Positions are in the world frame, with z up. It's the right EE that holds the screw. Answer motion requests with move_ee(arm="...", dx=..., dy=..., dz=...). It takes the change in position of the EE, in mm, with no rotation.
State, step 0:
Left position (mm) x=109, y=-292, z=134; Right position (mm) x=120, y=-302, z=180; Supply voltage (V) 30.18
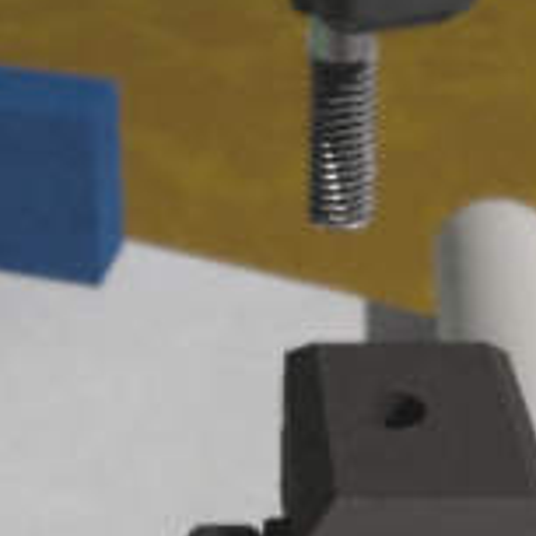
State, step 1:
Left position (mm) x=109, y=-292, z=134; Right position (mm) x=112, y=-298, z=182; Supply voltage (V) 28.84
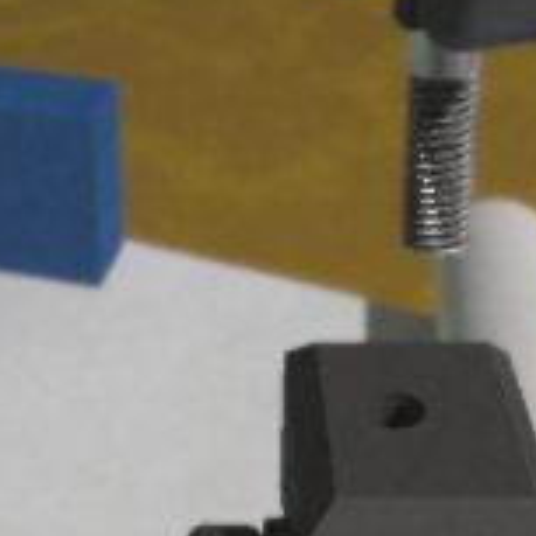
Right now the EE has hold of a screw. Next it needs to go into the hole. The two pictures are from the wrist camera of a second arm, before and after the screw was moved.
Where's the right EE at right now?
x=112, y=-298, z=182

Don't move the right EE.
move_ee(arm="right", dx=0, dy=0, dz=0)

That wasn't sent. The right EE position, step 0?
x=120, y=-302, z=180

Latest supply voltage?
28.84 V
